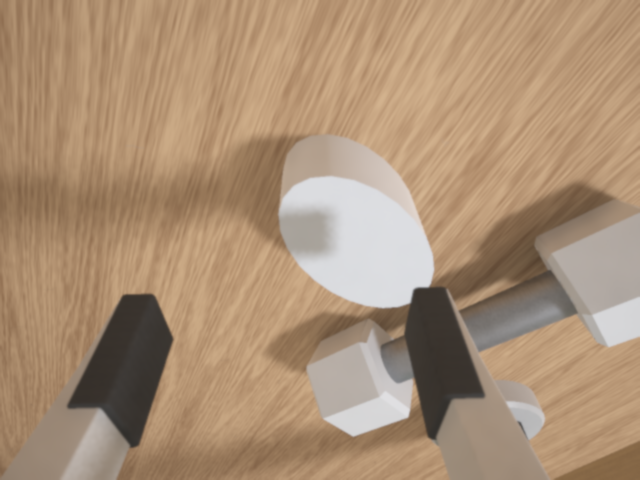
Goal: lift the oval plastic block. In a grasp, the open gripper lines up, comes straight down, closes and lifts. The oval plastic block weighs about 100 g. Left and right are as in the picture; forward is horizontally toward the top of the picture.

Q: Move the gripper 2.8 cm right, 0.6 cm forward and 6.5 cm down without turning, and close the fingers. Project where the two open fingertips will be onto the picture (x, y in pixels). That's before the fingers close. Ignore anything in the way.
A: (271, 188) and (444, 184)

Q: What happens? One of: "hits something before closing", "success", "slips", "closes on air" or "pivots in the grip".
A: success

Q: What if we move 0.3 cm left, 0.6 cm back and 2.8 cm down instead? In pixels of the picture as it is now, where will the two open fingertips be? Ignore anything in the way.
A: (183, 267) and (383, 263)

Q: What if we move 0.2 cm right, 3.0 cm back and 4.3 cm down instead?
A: (214, 284) and (382, 280)

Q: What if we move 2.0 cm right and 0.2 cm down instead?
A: (232, 312) and (471, 306)
